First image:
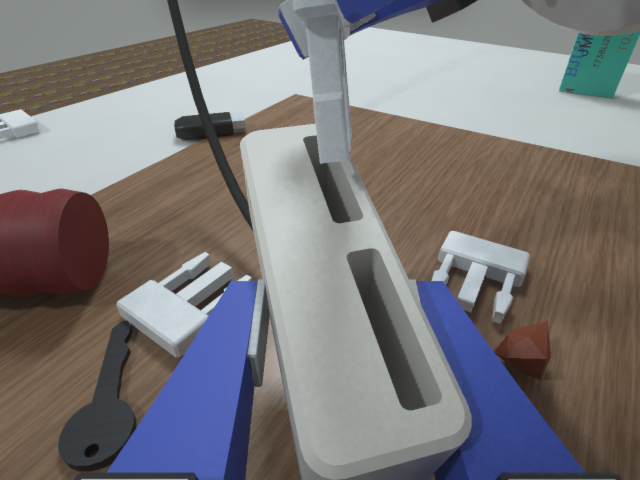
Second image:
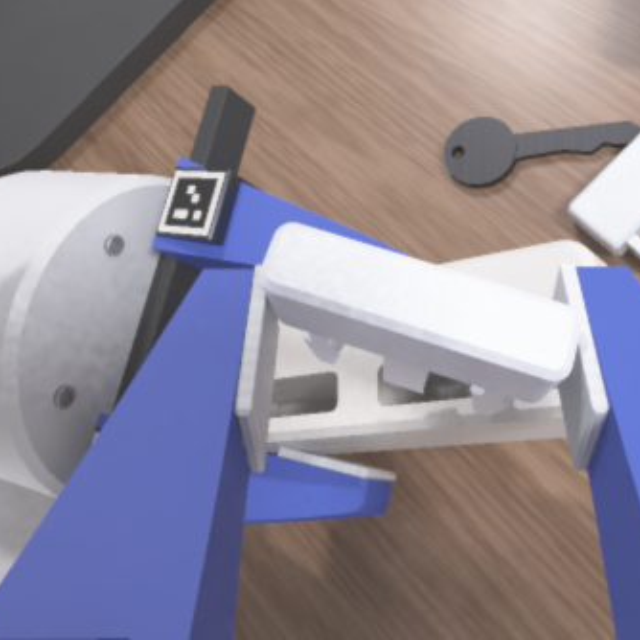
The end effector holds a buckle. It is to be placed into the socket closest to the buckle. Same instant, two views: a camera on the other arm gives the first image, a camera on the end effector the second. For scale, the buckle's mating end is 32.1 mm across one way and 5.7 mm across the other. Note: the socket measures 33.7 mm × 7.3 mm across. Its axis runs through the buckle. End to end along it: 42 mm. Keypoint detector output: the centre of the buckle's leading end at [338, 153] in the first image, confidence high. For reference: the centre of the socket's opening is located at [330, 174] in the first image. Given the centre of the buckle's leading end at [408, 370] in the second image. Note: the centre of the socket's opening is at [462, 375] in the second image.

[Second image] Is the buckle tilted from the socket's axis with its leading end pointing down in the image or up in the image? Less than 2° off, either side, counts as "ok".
Down

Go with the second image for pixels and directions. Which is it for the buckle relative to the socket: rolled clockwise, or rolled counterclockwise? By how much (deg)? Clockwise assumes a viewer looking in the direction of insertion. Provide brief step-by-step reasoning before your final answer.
Across its leading end, its midline runs from [322, 342] to [496, 398]
Matched to the socket, that would run from [317, 370] to [499, 369]
So it's rolled about 18° clockwise
Final answer: Clockwise, 18°

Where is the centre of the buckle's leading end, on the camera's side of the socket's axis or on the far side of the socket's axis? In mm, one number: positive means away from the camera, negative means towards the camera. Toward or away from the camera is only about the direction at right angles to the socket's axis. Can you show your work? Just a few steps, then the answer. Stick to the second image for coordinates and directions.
The second image: leading end at [408, 370], socket at [462, 375]
The first image: leading end at [338, 153], socket at [330, 174]
Let g be the gap along the axis, d the offset away from the second image's camera, and s the offset downward in the second image
s ≈ 1.9 mm
In the second image it looks 8.5 mm out along the axis: 0.47 g + 0.88 d - 0.01 s = 8.5
In the first image it looks 4.7 mm out along the axis: 0.77 g - 0.64 d - 0.06 s = 4.7
Solving: g = 9.9 mm, d = 4.4 mm
Final answer: 4.4

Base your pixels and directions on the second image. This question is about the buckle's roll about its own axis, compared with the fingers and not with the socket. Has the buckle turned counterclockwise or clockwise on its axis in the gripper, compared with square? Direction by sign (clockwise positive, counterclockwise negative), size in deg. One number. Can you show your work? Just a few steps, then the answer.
Across its leading end, its midline runs from [322, 342] to [496, 398]
Square in the fingers, that would run from [317, 370] to [499, 369]
So it's rolled about 18° clockwise
Final answer: 18

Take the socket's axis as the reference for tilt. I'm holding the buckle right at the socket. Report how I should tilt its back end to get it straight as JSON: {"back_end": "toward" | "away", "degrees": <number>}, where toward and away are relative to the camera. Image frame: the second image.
{"back_end": "away", "degrees": 30}

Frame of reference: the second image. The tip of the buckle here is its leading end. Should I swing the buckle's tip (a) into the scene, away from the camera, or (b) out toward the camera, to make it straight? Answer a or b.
b

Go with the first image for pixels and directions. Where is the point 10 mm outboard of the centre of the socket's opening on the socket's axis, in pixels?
[332, 140]

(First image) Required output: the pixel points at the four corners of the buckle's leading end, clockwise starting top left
[330, 148], [352, 145], [349, 160], [319, 163]

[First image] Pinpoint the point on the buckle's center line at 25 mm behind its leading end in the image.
[327, 31]

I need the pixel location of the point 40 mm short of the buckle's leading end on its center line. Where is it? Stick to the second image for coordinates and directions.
[417, 301]

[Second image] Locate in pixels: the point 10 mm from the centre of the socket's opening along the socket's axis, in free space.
[433, 365]

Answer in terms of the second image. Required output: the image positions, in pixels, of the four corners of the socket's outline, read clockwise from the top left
[377, 365], [557, 341], [562, 388], [377, 407]

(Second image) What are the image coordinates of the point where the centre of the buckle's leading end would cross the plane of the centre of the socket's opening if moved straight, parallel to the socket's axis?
[437, 379]

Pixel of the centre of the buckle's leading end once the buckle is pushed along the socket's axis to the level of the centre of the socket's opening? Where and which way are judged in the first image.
[336, 186]

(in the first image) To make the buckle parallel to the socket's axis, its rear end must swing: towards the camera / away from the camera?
Towards

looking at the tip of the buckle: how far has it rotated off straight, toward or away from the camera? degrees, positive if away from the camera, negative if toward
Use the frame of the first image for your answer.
-31°
